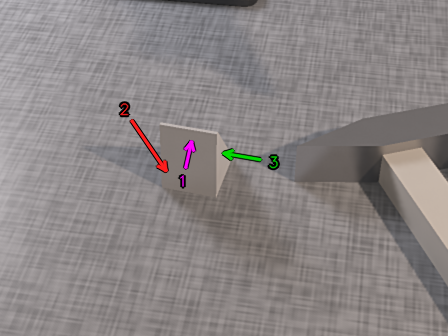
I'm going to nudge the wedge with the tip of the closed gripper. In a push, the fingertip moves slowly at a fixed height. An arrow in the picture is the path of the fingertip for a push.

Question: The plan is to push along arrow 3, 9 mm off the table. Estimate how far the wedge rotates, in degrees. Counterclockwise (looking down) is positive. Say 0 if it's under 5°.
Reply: 14
